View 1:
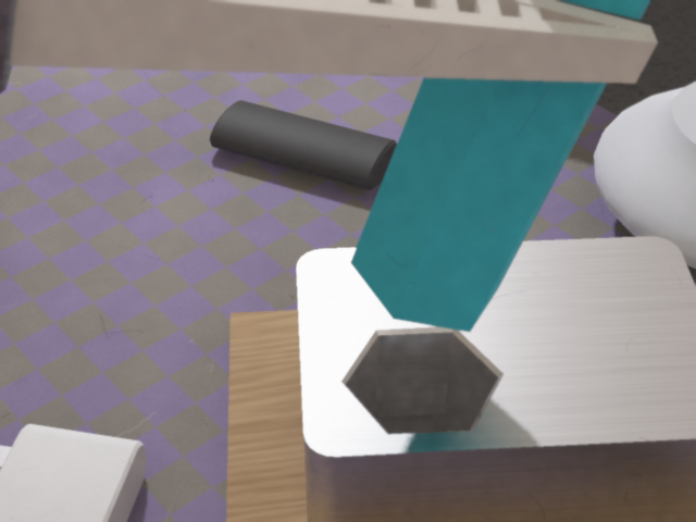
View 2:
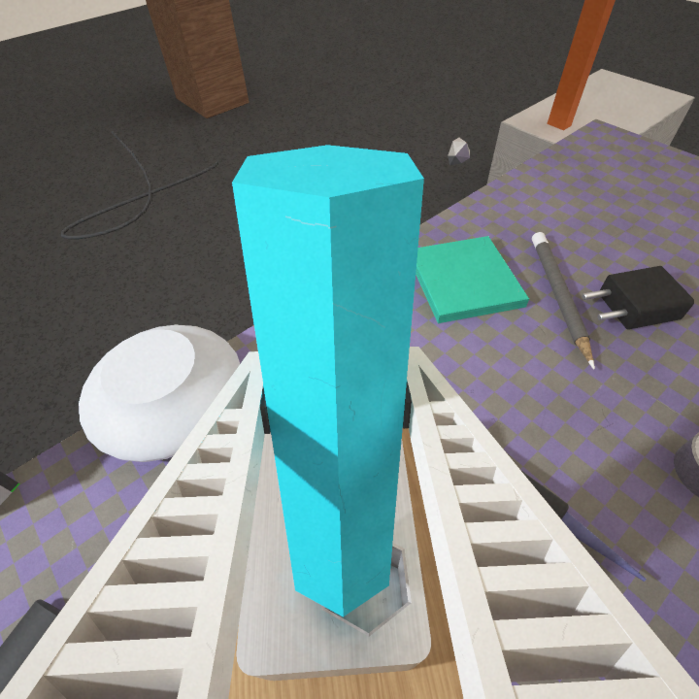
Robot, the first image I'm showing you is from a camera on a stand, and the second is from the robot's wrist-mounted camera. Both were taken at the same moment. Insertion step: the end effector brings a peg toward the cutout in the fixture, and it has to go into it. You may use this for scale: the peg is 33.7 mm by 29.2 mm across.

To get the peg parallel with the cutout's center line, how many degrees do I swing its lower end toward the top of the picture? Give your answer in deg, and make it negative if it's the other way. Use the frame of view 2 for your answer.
+16
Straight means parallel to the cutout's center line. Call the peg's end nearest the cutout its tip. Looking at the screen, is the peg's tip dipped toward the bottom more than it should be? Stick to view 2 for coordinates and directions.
Yes
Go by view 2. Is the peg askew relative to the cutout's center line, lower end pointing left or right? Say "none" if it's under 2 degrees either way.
none
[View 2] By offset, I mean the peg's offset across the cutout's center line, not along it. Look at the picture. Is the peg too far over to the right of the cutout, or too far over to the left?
left
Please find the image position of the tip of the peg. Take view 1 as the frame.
[425, 276]
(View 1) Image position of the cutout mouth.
[422, 377]
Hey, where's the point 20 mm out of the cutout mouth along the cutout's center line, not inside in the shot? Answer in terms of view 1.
[426, 313]
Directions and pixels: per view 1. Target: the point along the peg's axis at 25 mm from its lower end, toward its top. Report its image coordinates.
[465, 189]
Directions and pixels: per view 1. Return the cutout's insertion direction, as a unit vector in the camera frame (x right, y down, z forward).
[0.00, 0.75, 0.66]
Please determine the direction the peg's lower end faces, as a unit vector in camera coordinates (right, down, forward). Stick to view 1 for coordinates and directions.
[-0.28, 0.70, 0.65]
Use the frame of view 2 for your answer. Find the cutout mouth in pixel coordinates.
[364, 577]
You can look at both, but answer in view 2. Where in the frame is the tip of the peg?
[341, 562]
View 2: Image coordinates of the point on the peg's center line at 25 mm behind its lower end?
[339, 516]
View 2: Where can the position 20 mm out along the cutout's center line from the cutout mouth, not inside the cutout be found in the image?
[364, 564]
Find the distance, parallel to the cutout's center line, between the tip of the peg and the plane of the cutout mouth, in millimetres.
24 mm
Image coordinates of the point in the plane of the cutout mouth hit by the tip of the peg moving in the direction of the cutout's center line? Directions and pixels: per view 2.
[344, 578]
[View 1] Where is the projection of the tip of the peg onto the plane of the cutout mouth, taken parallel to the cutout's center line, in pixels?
[420, 353]
